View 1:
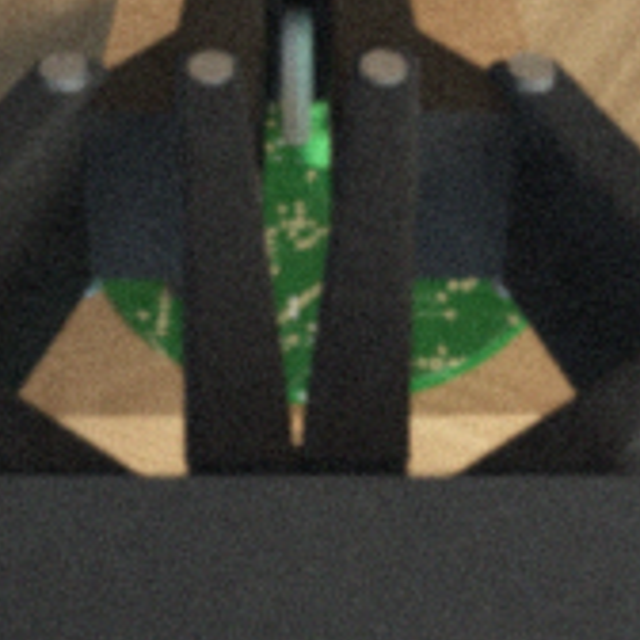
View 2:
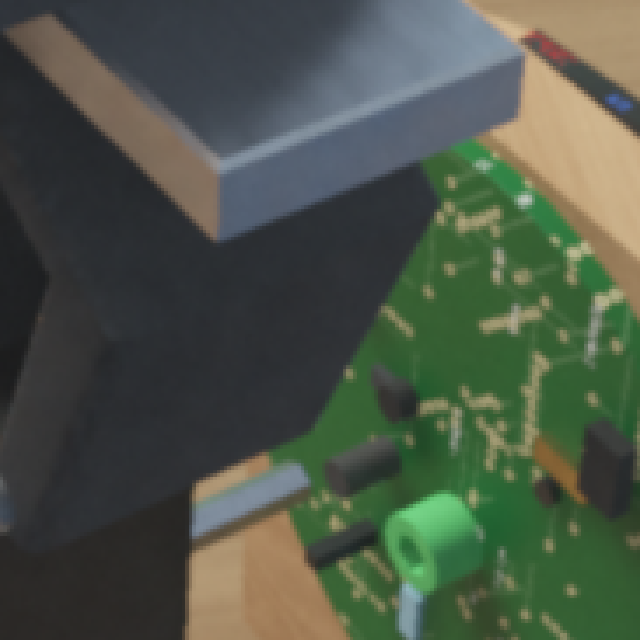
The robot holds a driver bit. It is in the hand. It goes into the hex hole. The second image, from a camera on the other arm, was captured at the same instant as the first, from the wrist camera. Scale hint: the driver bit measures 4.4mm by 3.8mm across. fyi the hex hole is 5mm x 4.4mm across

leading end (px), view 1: (297, 137)
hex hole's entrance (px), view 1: (321, 120)
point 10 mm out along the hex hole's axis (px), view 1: (321, 74)
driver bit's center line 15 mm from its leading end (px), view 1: (297, 56)
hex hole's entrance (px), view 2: (410, 554)
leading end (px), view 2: (301, 479)
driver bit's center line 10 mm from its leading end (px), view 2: (214, 518)
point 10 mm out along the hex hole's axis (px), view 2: (333, 591)
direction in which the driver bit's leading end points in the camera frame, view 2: [0.83, -0.39, 0.40]
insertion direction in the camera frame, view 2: [0.83, -0.39, 0.40]
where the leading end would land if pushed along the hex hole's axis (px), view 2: (451, 410)
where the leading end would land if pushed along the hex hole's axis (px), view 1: (297, 228)

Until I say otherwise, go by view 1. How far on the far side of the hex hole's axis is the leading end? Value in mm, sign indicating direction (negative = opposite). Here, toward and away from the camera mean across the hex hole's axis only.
-25

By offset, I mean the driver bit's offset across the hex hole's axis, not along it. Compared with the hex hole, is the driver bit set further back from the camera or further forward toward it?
Further forward

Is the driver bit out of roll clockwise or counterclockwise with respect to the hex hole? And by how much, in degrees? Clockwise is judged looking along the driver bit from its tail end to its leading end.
Can't tell exactly from this view: probably between 5 degrees clockwise and 24 degrees counterclockwise. A closer look or another angle would help.

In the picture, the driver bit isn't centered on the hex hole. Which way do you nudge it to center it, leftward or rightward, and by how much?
Rightward, 4 mm

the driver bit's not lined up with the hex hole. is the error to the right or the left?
to the left

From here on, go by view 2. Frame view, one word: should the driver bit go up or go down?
down
